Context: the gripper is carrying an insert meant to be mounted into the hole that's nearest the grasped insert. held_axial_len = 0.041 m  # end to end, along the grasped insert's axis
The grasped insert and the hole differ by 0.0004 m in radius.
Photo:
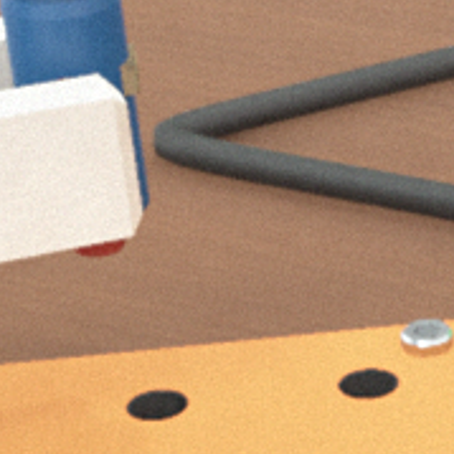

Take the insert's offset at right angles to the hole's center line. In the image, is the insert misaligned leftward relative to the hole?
Yes
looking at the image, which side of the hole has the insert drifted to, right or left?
left
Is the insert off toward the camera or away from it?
away
